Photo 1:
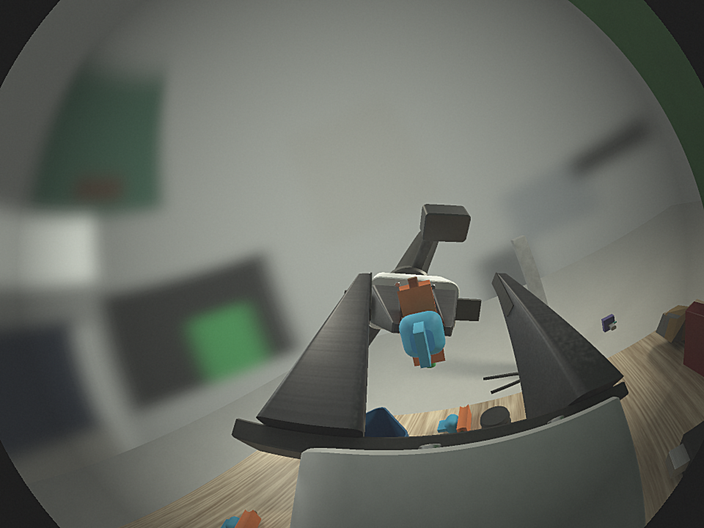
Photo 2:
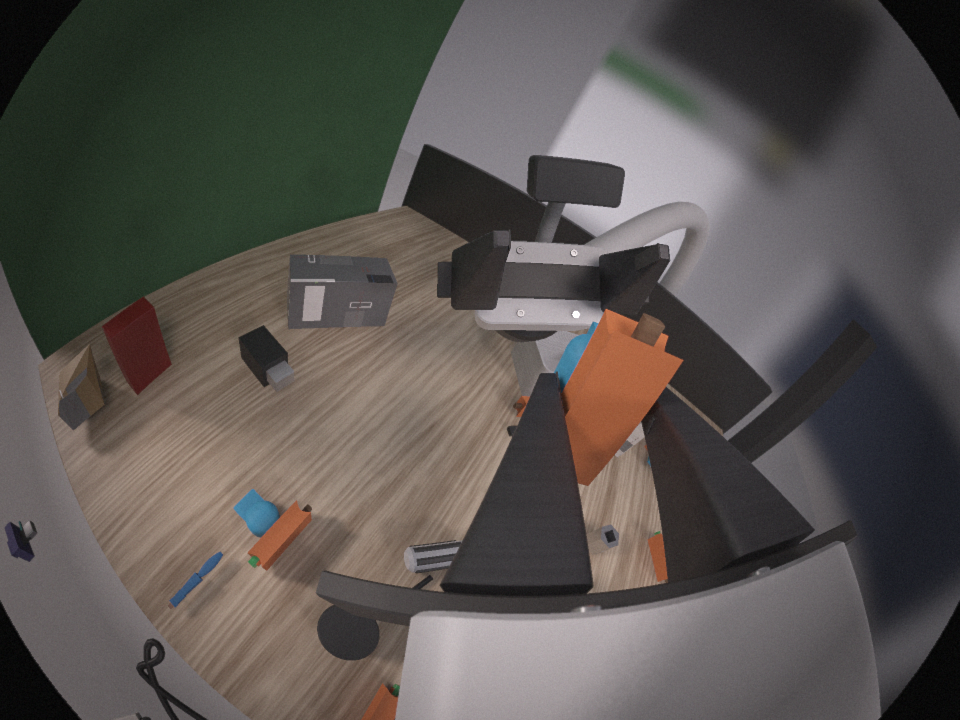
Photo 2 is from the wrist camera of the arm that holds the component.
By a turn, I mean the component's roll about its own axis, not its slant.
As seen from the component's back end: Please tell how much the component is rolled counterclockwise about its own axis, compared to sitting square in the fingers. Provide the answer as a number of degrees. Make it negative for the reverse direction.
-18.8
